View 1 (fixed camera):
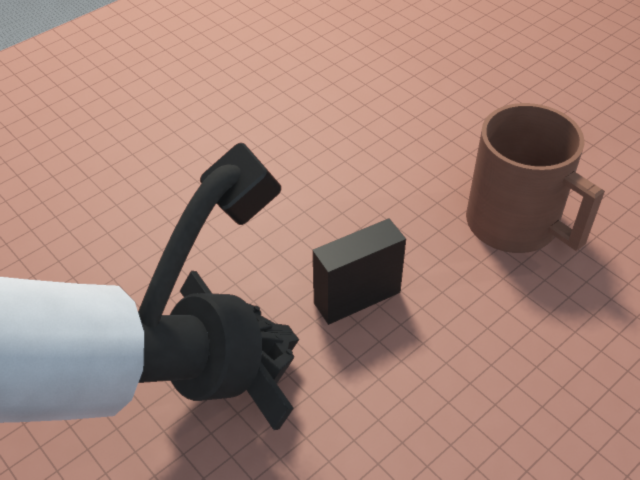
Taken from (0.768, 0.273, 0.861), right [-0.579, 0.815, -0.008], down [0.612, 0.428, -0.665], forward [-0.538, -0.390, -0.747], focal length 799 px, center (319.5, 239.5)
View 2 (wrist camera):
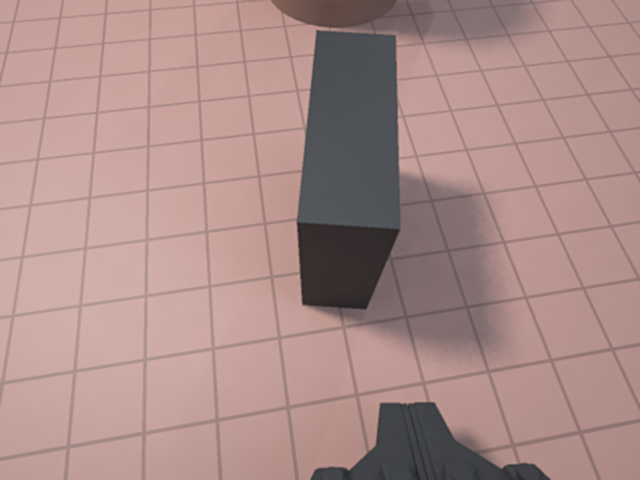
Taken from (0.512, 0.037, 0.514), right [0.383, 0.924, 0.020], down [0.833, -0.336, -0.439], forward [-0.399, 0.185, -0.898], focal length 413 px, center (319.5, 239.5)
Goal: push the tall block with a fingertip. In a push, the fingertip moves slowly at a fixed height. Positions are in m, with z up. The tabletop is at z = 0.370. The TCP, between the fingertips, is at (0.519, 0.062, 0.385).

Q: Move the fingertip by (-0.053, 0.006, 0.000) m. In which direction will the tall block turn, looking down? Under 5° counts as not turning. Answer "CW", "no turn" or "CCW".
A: no turn
